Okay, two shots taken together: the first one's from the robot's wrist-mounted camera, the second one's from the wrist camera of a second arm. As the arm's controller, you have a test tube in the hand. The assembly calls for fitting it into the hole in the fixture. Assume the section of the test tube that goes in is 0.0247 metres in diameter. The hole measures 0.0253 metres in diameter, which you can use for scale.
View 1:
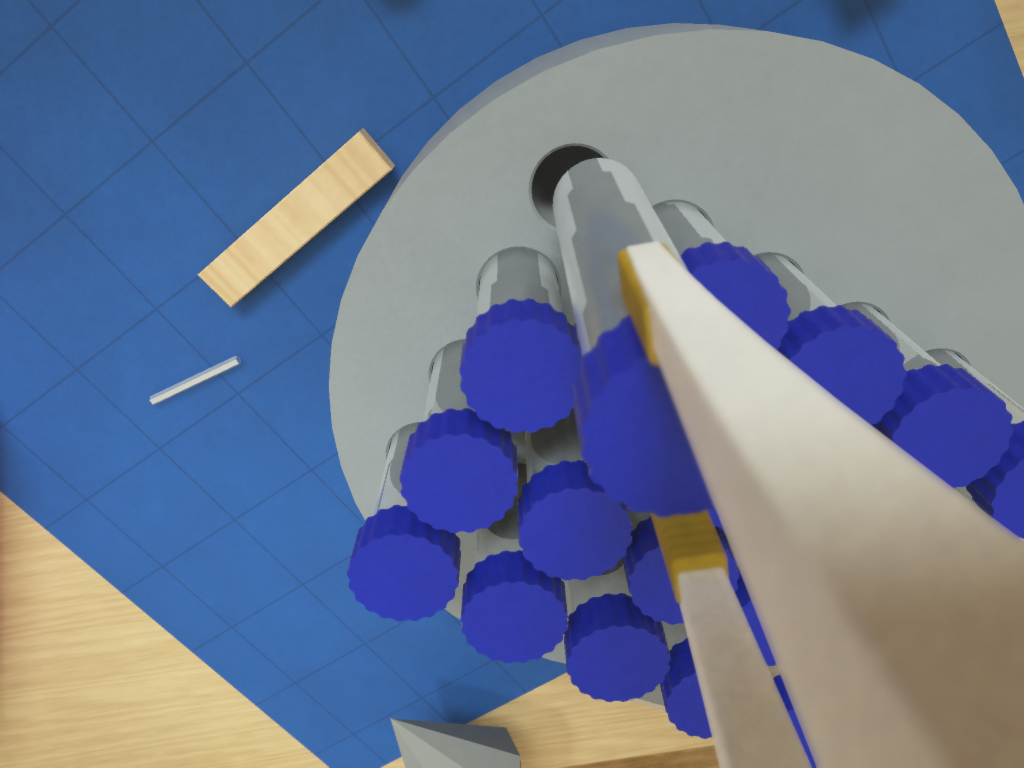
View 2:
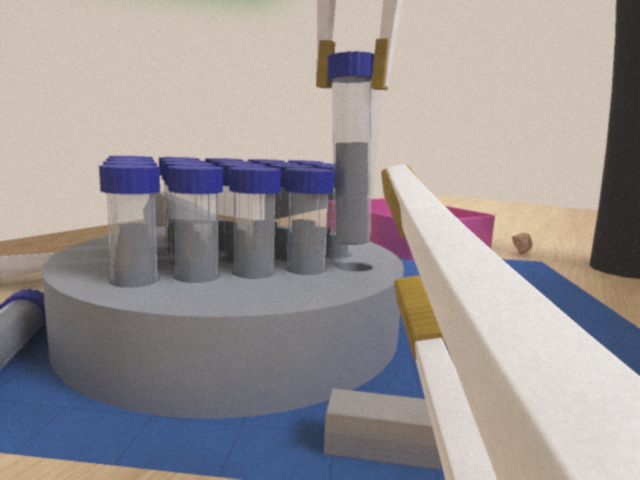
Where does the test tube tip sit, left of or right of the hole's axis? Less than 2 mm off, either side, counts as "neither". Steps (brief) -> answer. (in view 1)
Leading end at [596, 201], hole at [573, 190]
Gap along the axis ≈ 17.9 mm
Pushed straight in, it lands at [590, 187]
Its miss has a component of 16.5 px right
Scale that way ≈ 3.35 px/mm
Offset = 16.5 / 3.35 = 4.9 mm
Final answer: right
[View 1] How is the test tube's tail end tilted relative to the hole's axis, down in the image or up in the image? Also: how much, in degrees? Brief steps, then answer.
Leading end at [596, 201]
50 mm back along its center line: [621, 268]
If it were straight, that would be at [620, 255]
The difference has a component of 13.9 px down in the image
At about 4.36 px/mm, that's 13.9 / 4.36 = 3.2 mm
Its tail end leans asin(3.2 / 50) = 4° that way, so its leading end points up in the image
Final answer: 4° down
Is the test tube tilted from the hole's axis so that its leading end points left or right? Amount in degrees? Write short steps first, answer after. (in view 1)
Leading end at [596, 201]
50 mm back along its center line: [621, 268]
If it were straight, that would be at [620, 255]
The difference has a component of 2.0 px right
At about 4.49 px/mm, that's 2.0 / 4.49 = 0.4 mm
Its tail end leans asin(0.4 / 50) = 0° that way
Final answer: 0°
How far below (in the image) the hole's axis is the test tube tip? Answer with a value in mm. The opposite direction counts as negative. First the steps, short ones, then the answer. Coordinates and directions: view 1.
Leading end at [596, 201], hole at [573, 190]
Gap along the axis ≈ 17.9 mm
Pushed straight in, it lands at [590, 187]
Its miss has a component of 2.2 px up in the image
Scale that way ≈ 3.38 px/mm
Offset = 2.2 / 3.38 = 0.7 mm
Final answer: -0.7
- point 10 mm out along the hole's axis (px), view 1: [576, 197]
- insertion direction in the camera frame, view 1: [-0.01, -0.44, 0.90]
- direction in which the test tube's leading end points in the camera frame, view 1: [-0.02, -0.50, 0.87]
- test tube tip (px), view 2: [351, 241]
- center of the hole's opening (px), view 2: [353, 266]
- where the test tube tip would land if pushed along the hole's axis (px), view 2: [350, 267]
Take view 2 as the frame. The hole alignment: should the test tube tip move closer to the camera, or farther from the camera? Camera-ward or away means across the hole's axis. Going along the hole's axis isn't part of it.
farther
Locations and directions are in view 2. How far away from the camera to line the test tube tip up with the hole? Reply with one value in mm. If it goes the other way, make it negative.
+4.4
